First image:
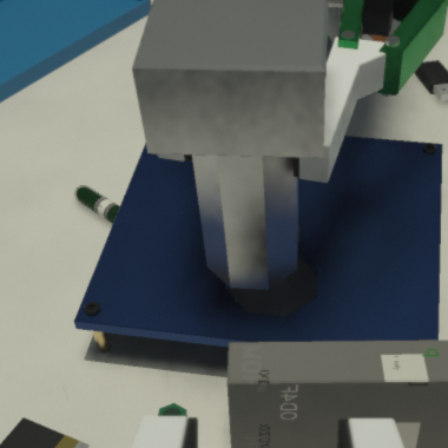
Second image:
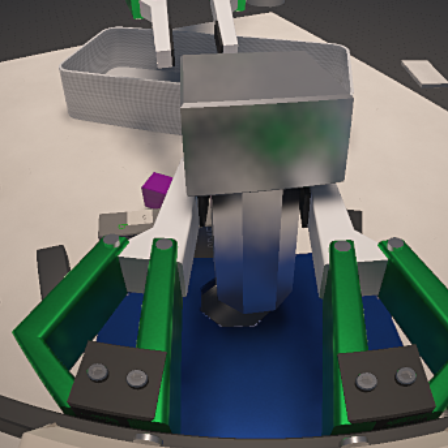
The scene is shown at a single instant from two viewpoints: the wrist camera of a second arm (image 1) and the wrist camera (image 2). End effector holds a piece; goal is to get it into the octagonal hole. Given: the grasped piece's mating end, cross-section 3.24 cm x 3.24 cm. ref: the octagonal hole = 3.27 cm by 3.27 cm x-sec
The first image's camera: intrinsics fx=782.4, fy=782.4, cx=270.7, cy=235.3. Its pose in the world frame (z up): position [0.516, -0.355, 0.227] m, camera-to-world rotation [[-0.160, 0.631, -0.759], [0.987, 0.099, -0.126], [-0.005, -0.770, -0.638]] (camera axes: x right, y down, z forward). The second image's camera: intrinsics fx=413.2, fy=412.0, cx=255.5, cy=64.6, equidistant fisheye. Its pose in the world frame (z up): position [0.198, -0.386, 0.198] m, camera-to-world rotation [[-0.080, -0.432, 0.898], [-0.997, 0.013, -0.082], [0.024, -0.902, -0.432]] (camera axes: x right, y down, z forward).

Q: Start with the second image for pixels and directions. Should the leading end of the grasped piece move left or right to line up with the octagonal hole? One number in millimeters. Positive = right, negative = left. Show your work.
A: Tip at (252, 285), octagonal hole at (236, 298)
Gap along the axis ≈ 10.9 mm
Pushed straight in, it lands at (252, 300)
Its miss has a component of 16.3 px right
Scale that way ≈ 2.18 px/mm
Offset = 16.3 / 2.18 = 7.5 mm
Final answer: -7.5

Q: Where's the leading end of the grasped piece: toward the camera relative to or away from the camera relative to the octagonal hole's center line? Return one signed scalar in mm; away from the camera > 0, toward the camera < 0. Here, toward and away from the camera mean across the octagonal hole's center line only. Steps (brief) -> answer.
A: The second image: tip at (252, 285), octagonal hole at (236, 298)
The first image: tip at (253, 254), octagonal hole at (273, 278)
Let g be the gap along the axis, d the offset away from the second image's camera, and s the offset to the right in the second image
s ≈ 7.5 mm
In the second image it looks 6.0 mm out along the axis: 0.64 g + 0.76 d - 0.02 s = 6.0
In the first image it looks 9.1 mm out along the axis: 0.63 g - 0.75 d + 0.19 s = 9.1
Solving: g = 10.9 mm, d = -1.1 mm
Final answer: -1.1
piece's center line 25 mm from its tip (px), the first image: (250, 206)
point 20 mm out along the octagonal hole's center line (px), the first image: (272, 242)
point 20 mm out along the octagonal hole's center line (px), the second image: (235, 269)
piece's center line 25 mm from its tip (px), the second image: (253, 245)
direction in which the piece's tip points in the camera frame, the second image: [-0.01, 0.95, 0.30]
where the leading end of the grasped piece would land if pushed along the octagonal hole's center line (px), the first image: (254, 273)
